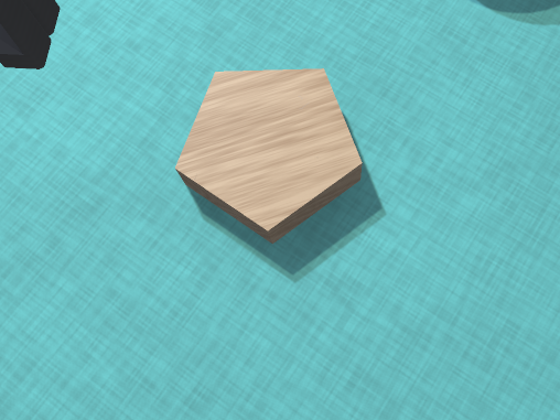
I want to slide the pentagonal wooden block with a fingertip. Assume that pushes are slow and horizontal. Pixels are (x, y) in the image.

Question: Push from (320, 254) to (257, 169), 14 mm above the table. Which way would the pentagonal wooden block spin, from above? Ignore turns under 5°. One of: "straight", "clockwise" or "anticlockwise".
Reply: clockwise
